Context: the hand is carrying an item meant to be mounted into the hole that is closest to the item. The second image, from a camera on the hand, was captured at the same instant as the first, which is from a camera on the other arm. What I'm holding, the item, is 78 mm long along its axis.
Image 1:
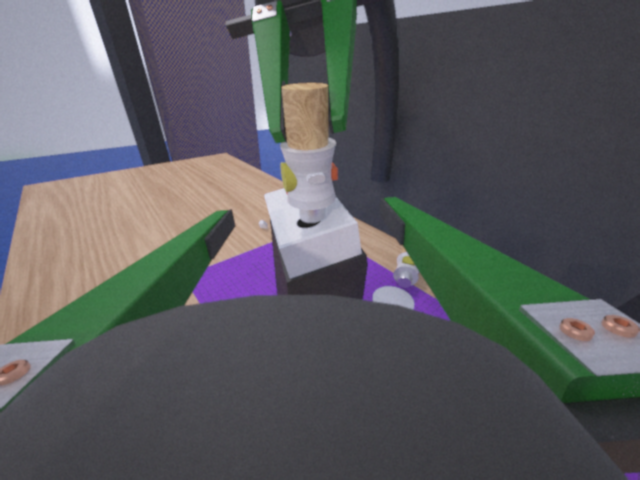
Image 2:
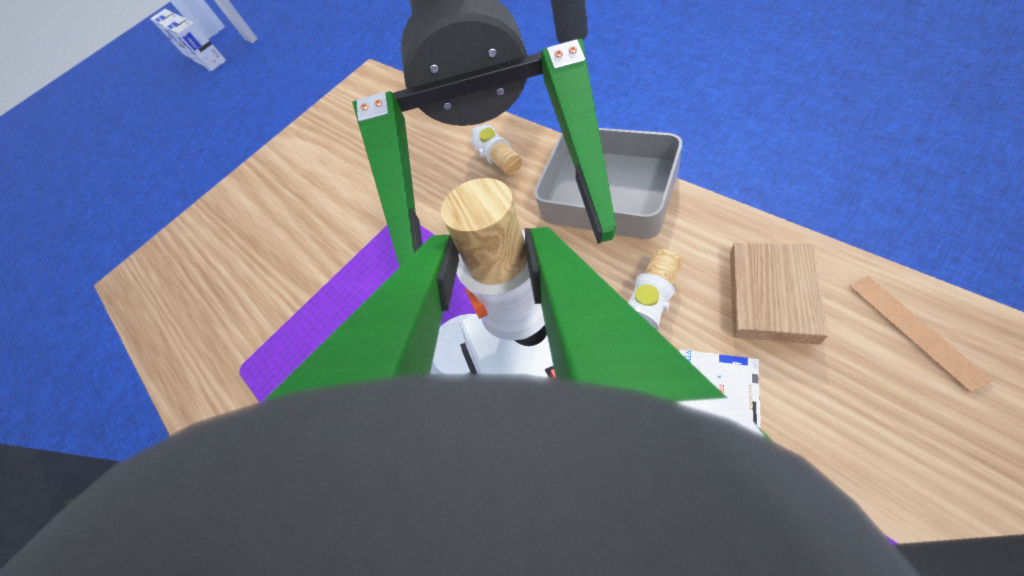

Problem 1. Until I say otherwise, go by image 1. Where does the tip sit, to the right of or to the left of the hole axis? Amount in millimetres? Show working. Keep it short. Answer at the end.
Tip at x=312, y=216, hole at x=308, y=221
Gap along the axis ≈ 4.2 mm
Pushed straight in, it lands at x=313, y=221
Its miss has a component of 4.5 px right
Scale that way ≈ 1.44 px/mm
Offset = 4.5 / 1.44 = 3.1 mm
Final answer: 3.1 mm right
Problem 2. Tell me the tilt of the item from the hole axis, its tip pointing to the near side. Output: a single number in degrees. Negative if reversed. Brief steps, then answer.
Tip at x=312, y=216
50 mm back along its center line: x=307, y=141
If it were straight, that would be at x=294, y=142
The difference has a component of 0.9 px to the near side
At about 0.47 px/mm, that's 0.9 / 0.47 = 1.9 mm
Its rear end leans asin(1.9 / 50) = 2° that way, so its tip points to the far side
Final answer: -2
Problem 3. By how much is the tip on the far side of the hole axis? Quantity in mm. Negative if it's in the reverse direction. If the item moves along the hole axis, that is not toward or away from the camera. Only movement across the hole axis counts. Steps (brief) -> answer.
Image 1: tip at x=312, y=216, hole at x=308, y=221
Image 2: tip at x=521, y=323, hole at x=528, y=329
Let g be the gap along the axis, d the offset away from image 1's camera, and s the offset to the right in image 1
s ≈ 3.1 mm
In image 1 it looks 2.7 mm out along the axis: 0.86 g + 0.51 d = 2.7
In image 2 it looks 2.7 mm out along the axis: 0.5 g - 0.83 d - 0.25 s = 2.7
Solving: g = 4.1 mm, d = -1.7 mm
Final answer: -1.7
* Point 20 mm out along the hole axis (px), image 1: x=302, y=195
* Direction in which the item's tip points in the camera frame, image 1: [0.03, 0.80, 0.59]
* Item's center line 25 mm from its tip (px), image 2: x=510, y=294
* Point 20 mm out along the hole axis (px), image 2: x=528, y=306
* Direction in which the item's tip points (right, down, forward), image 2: [0.20, 0.56, 0.80]
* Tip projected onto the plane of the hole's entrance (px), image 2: x=521, y=328
